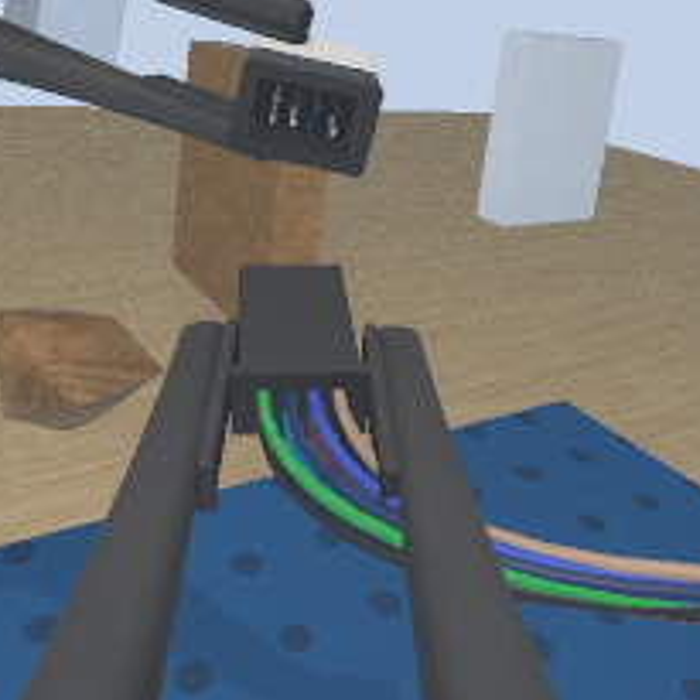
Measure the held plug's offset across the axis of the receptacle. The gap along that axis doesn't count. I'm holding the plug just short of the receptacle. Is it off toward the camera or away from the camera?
It's off away from the camera.
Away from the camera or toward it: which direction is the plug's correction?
Toward the camera.
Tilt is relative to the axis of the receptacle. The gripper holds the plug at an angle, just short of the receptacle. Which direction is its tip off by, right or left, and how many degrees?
Left, 4 degrees
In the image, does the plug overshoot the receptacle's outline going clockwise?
No.
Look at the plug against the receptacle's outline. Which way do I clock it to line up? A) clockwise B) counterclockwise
A
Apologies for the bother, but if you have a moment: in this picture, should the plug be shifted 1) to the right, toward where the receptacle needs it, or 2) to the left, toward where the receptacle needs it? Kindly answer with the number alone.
1
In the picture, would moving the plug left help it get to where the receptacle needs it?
No
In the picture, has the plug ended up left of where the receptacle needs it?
Yes
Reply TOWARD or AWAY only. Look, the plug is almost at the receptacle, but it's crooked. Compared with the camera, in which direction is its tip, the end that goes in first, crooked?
TOWARD
